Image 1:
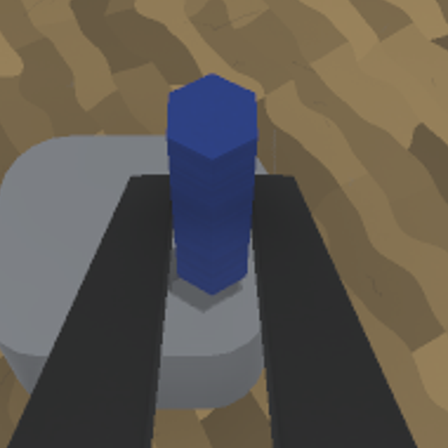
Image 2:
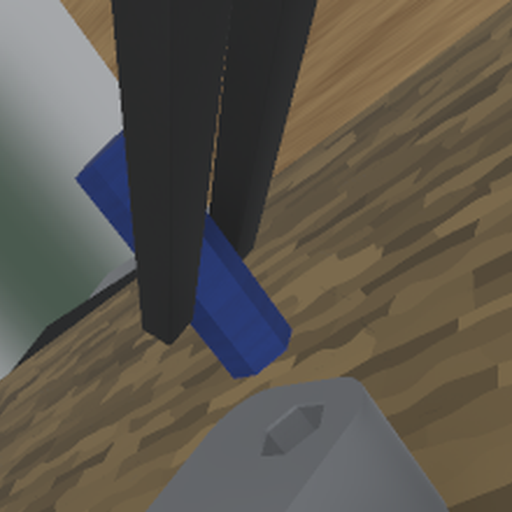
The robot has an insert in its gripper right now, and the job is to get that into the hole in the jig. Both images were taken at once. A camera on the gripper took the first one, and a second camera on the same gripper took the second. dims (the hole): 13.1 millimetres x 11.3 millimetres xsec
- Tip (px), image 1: (212, 257)
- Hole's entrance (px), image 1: (203, 268)
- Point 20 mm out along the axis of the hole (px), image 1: (202, 209)
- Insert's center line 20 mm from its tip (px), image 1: (212, 188)
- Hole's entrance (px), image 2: (290, 428)
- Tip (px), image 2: (262, 354)
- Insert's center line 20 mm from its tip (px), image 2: (182, 248)
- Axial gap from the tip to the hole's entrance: 1.42 cm
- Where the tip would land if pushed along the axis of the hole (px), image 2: (313, 420)
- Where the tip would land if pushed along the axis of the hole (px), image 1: (212, 295)
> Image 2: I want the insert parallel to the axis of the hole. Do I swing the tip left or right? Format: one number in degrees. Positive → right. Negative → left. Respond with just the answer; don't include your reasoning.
0
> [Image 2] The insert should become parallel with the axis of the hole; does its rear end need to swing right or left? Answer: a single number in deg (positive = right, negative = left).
0
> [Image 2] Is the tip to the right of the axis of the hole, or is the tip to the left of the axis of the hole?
Right
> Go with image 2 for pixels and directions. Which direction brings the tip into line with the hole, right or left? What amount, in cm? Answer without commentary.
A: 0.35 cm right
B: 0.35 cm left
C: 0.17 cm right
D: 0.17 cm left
B
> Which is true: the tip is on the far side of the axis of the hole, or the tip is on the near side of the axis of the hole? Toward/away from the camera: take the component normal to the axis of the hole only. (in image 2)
Near side
